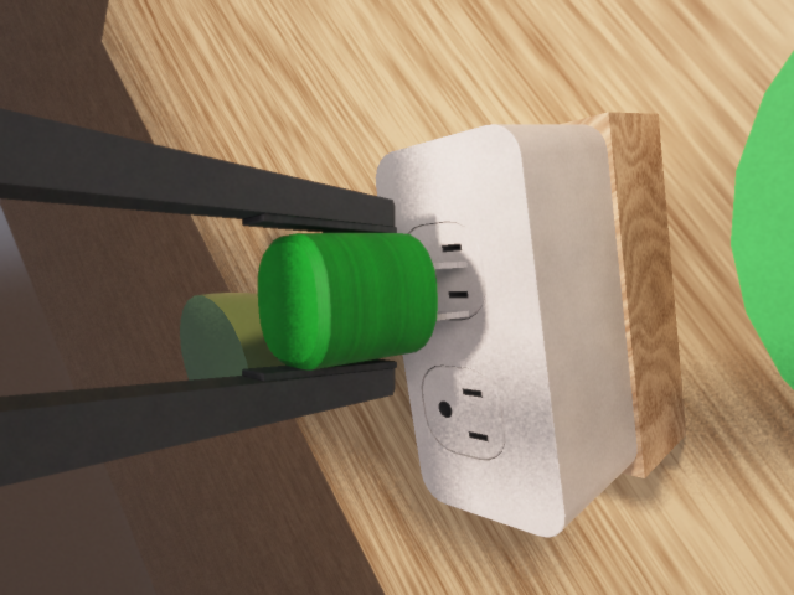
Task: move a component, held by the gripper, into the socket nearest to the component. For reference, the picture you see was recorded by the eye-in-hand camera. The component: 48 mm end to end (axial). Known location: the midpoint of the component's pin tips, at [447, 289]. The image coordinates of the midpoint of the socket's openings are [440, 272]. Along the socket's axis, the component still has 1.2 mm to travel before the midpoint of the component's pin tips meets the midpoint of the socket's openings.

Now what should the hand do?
Tilt the component's back end 9.0 degrees down in the image and 5.3 degrees closer to the camera, pivoting on its tip. Shift the component 4.9 mm up in the image and 1.7 mm farther from the camera. Then guide it straight in.
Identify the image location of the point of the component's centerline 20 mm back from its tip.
[387, 294]
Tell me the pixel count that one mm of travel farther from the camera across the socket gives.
2.7
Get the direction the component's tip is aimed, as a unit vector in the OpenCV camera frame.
[0.79, -0.07, 0.60]
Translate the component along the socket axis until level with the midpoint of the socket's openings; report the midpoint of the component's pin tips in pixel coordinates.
[450, 288]
